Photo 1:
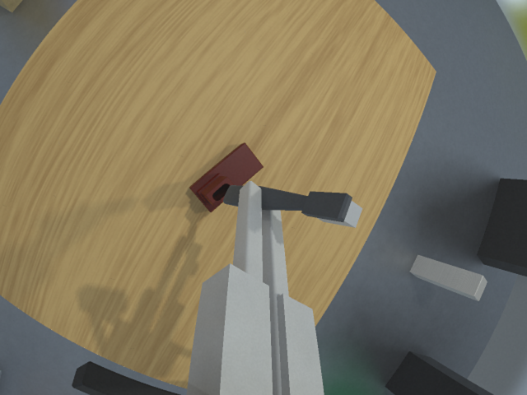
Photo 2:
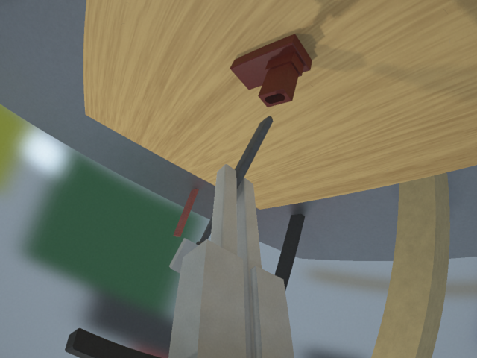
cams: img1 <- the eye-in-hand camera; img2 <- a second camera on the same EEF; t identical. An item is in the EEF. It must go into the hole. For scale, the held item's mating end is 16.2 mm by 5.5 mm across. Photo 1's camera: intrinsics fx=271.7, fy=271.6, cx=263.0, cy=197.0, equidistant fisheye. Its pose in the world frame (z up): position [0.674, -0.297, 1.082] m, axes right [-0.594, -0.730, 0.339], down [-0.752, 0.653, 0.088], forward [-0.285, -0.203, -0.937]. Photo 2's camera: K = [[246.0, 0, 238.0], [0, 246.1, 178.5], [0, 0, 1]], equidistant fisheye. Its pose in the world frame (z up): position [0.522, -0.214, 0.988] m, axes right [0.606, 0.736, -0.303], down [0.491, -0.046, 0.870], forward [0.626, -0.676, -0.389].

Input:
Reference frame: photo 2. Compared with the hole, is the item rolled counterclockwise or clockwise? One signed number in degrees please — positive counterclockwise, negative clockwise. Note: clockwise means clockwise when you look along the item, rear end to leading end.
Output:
23
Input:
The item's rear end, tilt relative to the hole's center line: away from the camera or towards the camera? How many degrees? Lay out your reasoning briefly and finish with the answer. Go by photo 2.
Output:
Leading end at [268, 118]
50 mm back along its center line: [240, 171]
If it were straight, that would be at [250, 173]
The difference has a component of 1.4 px away from the camera
At about 0.61 px/mm, that's 1.4 / 0.61 = 2.3 mm
Its rear end leans asin(2.3 / 50) = 3° that way, so its leading end points towards the camera
Final answer: Away, 3°
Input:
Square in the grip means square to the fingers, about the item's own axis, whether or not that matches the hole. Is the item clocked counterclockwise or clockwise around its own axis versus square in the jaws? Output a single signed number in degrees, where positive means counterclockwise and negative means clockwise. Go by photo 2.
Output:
9
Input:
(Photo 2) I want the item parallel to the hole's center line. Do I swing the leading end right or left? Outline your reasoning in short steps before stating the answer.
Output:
Leading end at [268, 118]
50 mm back along its center line: [240, 171]
If it were straight, that would be at [250, 173]
The difference has a component of 10.3 px left
At about 1.45 px/mm, that's 10.3 / 1.45 = 7.1 mm
Its rear end leans asin(7.1 / 50) = 8° that way, so its leading end points right
Final answer: Left
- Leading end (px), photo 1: [227, 194]
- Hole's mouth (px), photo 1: [221, 192]
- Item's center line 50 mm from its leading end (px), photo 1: [254, 197]
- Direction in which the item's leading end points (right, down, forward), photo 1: [-0.47, -0.05, 0.88]
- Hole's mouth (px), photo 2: [274, 98]
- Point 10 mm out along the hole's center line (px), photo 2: [272, 107]
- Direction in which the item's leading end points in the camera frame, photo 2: [0.44, -0.83, 0.34]
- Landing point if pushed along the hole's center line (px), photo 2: [274, 98]
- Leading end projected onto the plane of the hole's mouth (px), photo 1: [221, 192]
